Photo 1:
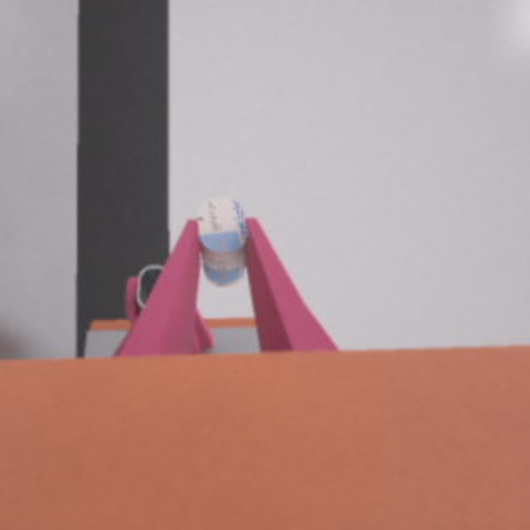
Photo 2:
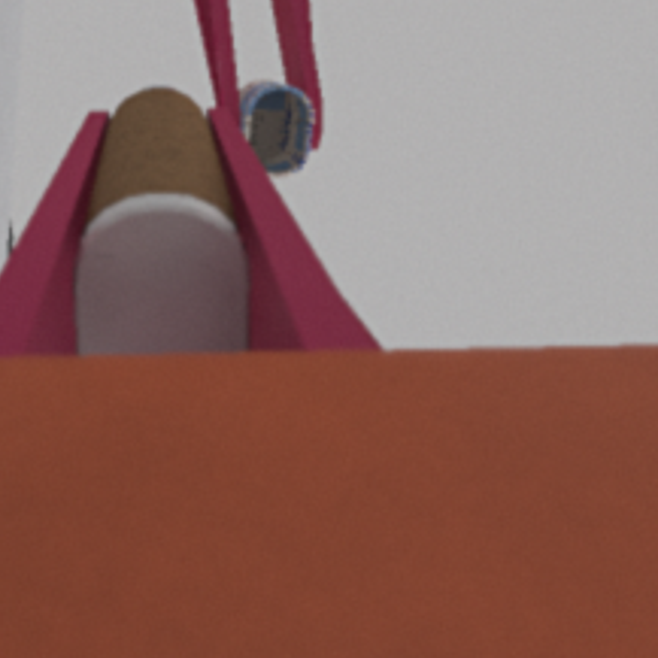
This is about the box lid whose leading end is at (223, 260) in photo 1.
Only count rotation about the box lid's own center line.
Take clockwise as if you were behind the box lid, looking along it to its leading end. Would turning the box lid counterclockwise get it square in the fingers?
No
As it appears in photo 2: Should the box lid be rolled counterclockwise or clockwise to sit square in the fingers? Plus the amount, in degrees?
6° counterclockwise
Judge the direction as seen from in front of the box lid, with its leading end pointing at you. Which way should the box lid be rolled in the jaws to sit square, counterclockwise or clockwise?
Counterclockwise
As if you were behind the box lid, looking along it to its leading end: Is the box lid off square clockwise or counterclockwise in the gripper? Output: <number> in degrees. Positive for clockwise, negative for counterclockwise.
-6
